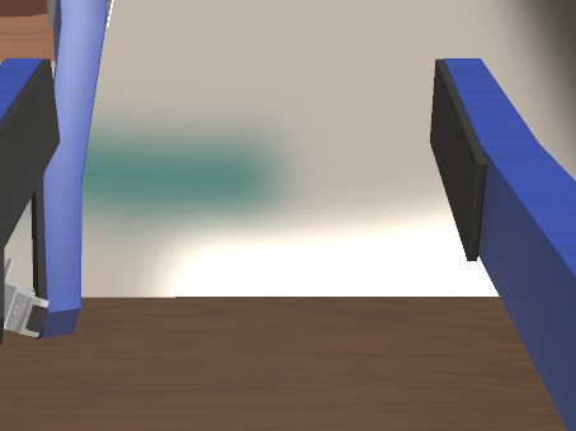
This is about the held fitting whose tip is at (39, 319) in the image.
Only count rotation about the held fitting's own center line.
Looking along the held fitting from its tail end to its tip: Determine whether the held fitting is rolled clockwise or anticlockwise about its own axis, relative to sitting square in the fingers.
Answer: Anticlockwise

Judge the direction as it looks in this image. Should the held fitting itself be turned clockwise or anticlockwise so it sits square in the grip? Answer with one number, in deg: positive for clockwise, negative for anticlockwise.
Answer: -19.5
